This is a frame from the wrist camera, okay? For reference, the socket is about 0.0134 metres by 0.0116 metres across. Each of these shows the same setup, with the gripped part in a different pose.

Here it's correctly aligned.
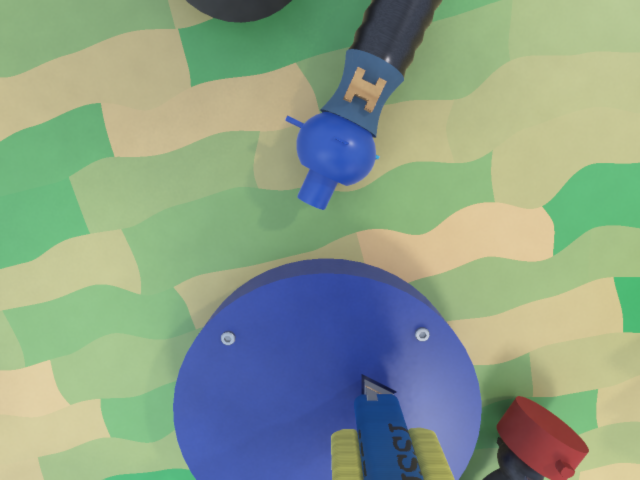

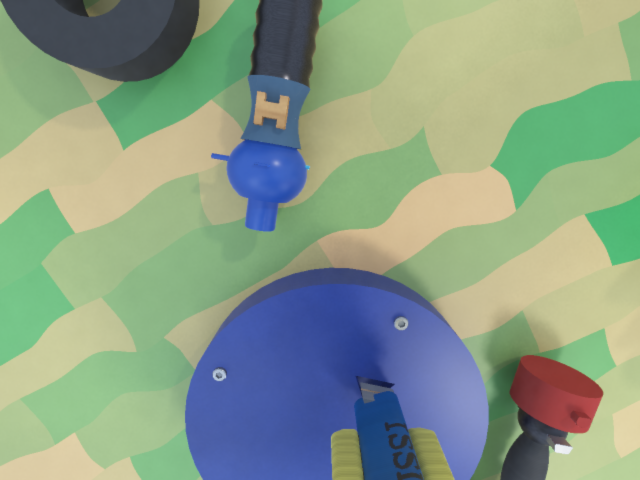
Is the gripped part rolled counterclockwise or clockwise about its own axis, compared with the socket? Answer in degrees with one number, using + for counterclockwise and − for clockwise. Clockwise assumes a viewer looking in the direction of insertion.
0.0
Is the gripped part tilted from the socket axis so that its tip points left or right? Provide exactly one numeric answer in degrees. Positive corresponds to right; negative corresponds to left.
0.0
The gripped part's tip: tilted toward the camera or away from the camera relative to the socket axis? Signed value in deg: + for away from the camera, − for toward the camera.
+0.2
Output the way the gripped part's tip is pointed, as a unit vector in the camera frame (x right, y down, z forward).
[0.01, -0.21, 0.98]

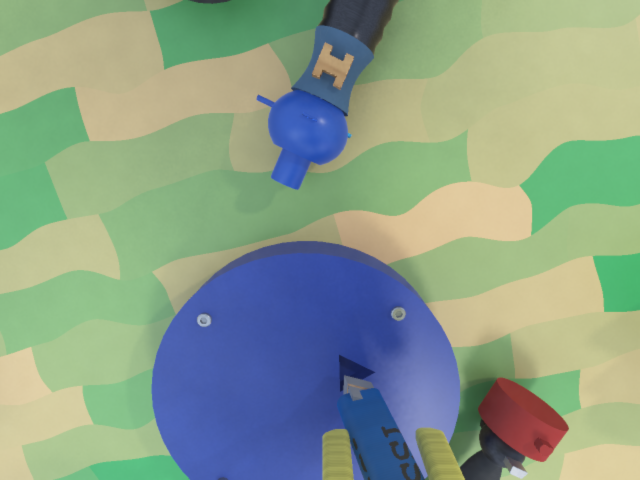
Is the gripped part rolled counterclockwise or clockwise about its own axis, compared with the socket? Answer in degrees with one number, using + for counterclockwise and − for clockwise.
-0.8
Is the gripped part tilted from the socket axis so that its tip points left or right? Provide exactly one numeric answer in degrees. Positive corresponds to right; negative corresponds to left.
-13.2
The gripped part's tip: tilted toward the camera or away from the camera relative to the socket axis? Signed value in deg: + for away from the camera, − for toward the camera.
-15.5
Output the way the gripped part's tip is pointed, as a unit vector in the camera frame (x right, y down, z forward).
[-0.26, -0.42, 0.87]

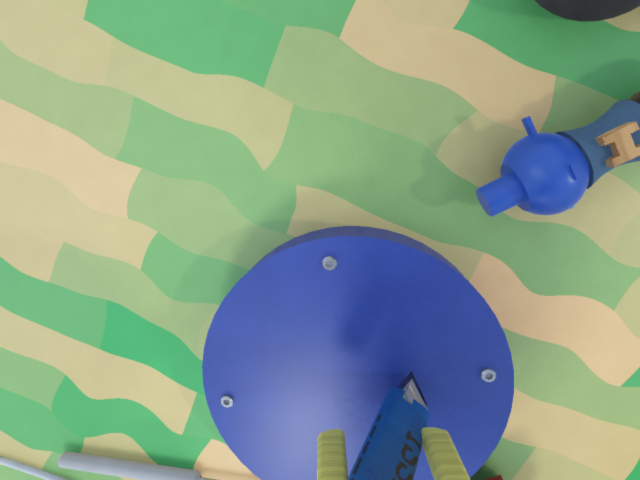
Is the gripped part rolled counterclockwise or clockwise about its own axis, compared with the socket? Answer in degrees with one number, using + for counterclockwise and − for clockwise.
+5.3
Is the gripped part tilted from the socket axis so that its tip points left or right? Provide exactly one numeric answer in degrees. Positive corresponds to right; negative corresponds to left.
+18.6
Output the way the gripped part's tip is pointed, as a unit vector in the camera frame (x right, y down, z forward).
[0.42, -0.20, 0.88]

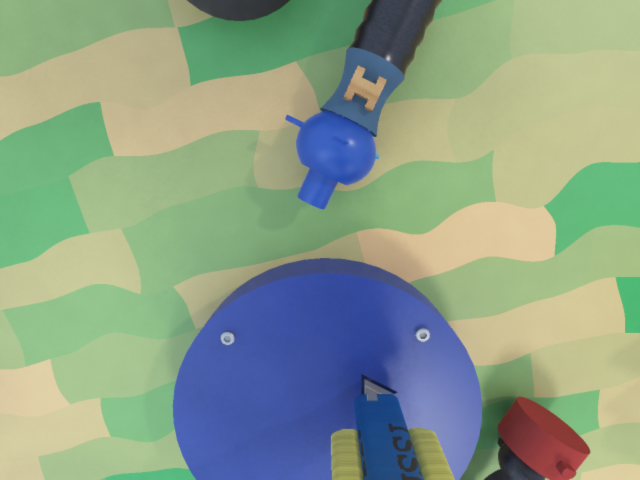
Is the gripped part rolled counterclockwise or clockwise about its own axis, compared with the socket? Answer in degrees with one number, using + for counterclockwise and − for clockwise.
0.0
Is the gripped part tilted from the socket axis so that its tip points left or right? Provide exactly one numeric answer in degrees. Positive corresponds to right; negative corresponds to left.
-0.2
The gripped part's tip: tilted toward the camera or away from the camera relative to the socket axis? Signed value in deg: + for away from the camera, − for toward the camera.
+0.1
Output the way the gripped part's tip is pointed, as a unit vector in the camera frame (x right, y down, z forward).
[0.01, -0.21, 0.98]

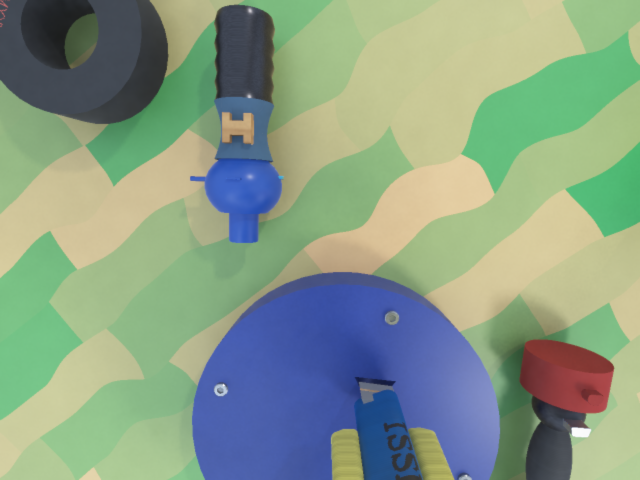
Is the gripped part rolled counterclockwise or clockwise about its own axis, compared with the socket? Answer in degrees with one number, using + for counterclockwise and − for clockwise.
-3.5
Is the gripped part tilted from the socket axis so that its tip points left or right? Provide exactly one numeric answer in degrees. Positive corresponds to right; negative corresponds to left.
-0.7
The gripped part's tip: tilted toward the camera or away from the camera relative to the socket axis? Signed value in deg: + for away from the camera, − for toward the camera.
-6.2
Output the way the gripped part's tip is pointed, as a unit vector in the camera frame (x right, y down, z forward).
[0.00, -0.24, 0.97]

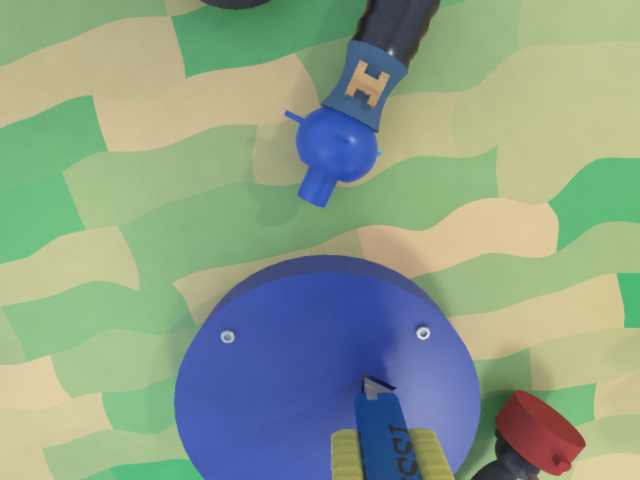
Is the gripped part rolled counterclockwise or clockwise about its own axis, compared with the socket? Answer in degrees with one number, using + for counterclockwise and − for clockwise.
0.0
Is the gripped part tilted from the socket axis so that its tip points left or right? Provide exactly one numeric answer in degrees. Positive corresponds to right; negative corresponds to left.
0.0
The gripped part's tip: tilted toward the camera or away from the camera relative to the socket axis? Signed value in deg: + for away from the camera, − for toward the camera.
0.0
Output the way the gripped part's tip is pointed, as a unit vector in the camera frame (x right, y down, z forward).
[0.00, -0.26, 0.97]

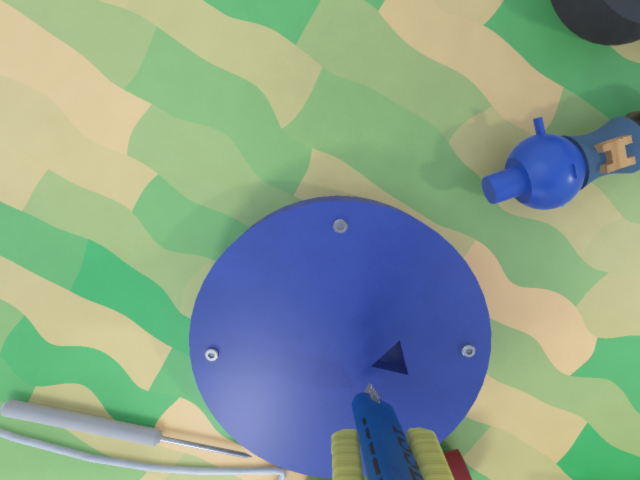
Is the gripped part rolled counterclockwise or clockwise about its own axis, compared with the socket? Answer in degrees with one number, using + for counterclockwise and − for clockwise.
+15.7
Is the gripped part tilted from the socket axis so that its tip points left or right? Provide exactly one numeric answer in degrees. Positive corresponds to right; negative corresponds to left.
-4.1
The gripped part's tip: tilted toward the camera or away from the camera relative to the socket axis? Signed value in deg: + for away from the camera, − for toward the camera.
+6.9
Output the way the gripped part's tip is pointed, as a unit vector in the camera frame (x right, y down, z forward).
[-0.03, -0.08, 1.00]
